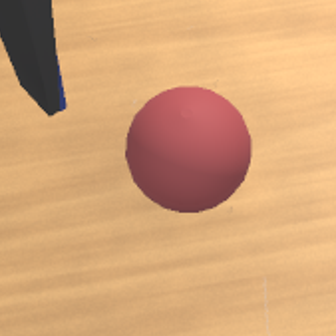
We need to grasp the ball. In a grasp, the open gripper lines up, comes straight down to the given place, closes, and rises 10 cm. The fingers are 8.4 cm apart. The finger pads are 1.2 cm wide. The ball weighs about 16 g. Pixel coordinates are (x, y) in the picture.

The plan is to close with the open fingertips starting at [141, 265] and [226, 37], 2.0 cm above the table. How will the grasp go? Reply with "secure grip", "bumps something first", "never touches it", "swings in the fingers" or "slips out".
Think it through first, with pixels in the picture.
Way in: clear.
The fingers overlap it by 1.7 cm from their tips.
Width at the pads: 3.6 cm
Once gripped, the pads press on it about 10° from head-on.
Weight: about 16 g
Center of mass: [188, 149], 0.1 cm horizontally from the middle of where it's gripped
The pads can hold that.
Answer: secure grip
